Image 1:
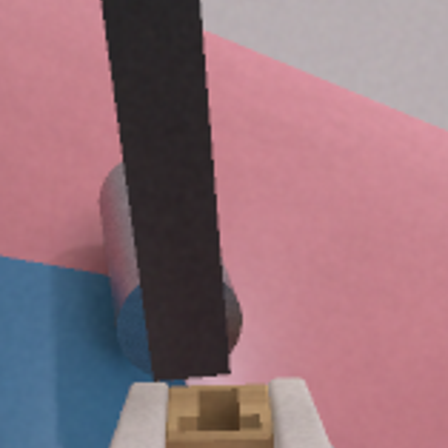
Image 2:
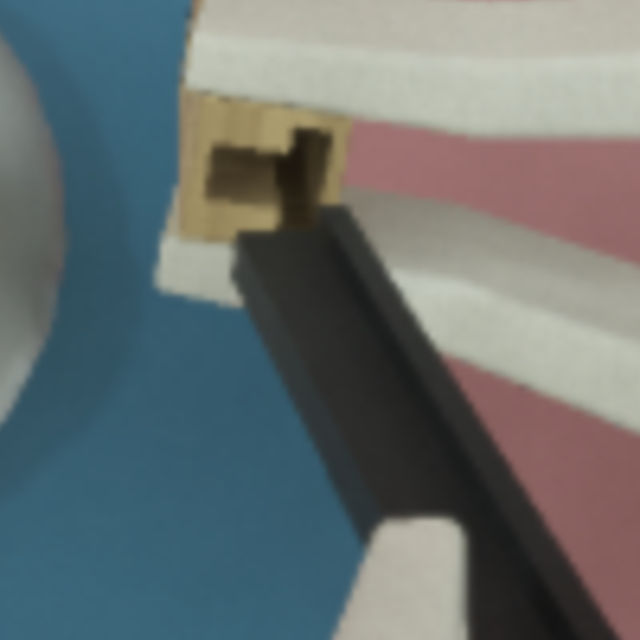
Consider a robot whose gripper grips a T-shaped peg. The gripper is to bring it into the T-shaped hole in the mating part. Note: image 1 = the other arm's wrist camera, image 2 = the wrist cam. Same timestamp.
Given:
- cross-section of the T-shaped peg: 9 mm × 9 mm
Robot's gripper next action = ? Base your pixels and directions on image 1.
Swing the T-shaped peg's tail end 3° right and 12° away from the camera, pivoting on its tip. Roll it 3° clockwise, as seen from its tail end. Move the T-shaped peg 3.2 mm right and 1.8 mm away from the camera. Then slide it straight in.
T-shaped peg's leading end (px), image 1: [190, 356]
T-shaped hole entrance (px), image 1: [218, 409]
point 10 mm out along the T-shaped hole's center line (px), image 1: [216, 337]
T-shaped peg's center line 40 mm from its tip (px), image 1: [155, 37]
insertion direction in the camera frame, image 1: [0.02, 0.92, 0.39]
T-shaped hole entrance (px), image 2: [266, 179]
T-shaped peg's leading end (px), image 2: [285, 252]
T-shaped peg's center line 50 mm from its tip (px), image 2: [470, 587]
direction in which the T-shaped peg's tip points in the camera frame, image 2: [-0.35, -0.40, 0.85]
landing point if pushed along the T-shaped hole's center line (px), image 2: [281, 216]
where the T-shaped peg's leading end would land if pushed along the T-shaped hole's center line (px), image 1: [192, 417]
